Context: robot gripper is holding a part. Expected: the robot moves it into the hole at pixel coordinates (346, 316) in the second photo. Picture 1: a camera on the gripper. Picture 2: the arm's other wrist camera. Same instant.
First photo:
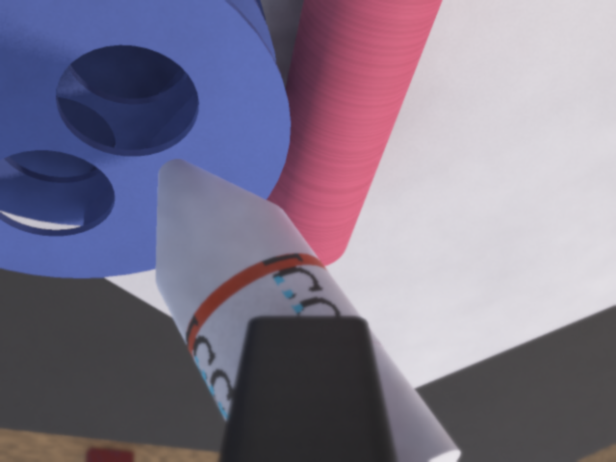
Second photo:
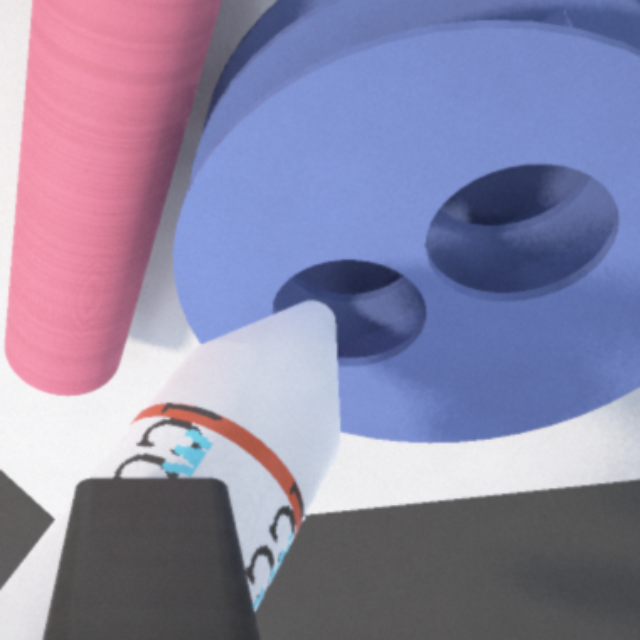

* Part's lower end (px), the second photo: (316, 316)
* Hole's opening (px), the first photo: (129, 105)
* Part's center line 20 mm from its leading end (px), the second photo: (264, 396)
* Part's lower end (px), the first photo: (173, 171)
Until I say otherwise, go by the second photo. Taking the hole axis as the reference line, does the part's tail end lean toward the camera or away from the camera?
Toward
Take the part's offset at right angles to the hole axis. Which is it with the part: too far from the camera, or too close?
Too close to the camera, 10.3 mm.
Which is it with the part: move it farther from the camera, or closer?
Move it farther from the camera, 10.3 mm.
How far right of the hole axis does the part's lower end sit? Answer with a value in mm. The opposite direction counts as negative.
-5.2
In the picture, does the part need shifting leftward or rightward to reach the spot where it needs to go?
It needs shifting rightward.
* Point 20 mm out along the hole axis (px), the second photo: (343, 402)
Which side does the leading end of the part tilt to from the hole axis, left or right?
Right
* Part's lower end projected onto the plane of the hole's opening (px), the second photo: (319, 273)
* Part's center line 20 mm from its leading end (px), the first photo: (216, 240)
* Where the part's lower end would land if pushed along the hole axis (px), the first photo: (171, 137)
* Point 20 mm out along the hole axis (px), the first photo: (130, 175)
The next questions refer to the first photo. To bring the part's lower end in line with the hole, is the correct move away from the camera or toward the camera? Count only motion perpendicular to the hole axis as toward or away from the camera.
Toward
